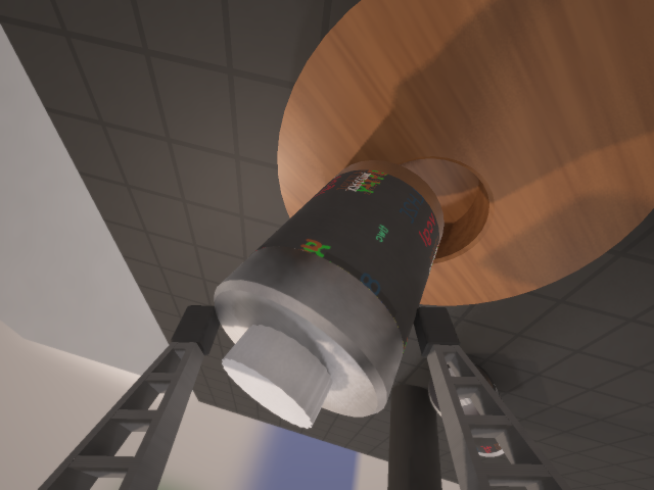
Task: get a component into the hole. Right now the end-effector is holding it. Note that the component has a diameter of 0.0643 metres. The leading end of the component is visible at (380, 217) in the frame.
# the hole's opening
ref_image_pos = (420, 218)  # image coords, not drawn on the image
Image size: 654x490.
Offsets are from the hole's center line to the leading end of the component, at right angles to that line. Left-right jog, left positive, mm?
-21.8 mm
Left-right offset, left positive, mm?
21.8 mm
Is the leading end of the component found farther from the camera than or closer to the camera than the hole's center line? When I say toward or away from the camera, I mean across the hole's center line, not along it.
Closer
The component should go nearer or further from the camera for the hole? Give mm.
Further, 10.5 mm.
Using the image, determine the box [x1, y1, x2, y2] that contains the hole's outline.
[360, 160, 490, 262]
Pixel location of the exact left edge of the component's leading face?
(331, 209)
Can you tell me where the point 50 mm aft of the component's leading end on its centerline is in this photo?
(339, 280)
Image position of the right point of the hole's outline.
(488, 218)
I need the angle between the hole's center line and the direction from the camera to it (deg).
34°
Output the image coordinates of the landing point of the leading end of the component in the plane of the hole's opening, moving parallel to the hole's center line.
(382, 203)
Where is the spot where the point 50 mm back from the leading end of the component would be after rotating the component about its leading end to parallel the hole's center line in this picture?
(370, 287)
